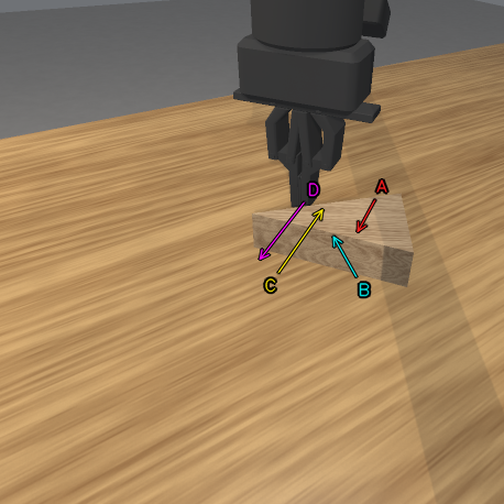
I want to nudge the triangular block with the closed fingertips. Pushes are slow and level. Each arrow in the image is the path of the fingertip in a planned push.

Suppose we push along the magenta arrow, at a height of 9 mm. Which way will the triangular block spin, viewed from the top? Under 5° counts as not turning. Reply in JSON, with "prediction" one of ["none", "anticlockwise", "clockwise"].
{"prediction": "anticlockwise"}

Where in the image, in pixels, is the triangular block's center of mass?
(353, 235)

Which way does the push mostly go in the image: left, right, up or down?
down

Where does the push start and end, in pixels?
From (304, 202) to (260, 259)
